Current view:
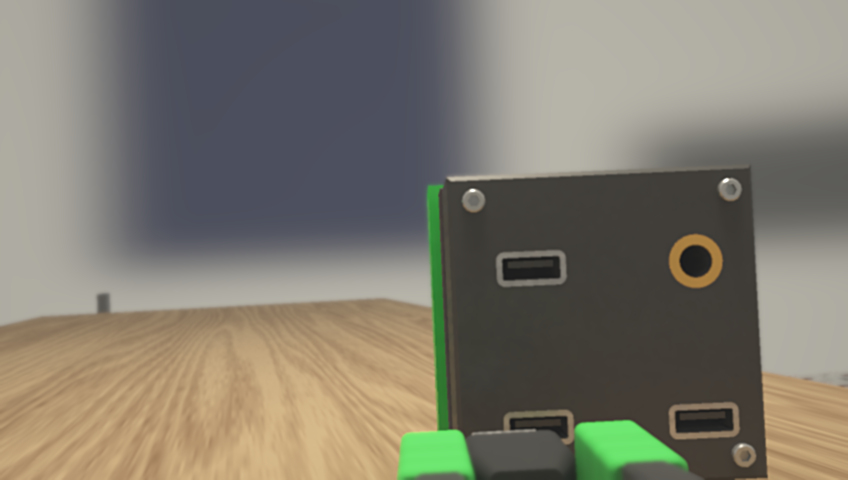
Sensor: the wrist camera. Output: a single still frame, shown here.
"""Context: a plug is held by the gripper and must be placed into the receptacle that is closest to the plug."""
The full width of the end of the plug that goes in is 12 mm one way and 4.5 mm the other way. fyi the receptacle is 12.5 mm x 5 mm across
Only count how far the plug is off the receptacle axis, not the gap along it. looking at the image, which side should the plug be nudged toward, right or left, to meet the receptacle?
right
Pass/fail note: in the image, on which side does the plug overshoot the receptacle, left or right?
Left
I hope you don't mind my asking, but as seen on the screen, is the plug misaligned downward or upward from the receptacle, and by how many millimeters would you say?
Upward, 1.1 mm
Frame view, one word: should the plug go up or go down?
down
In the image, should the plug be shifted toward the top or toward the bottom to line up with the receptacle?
Toward the bottom
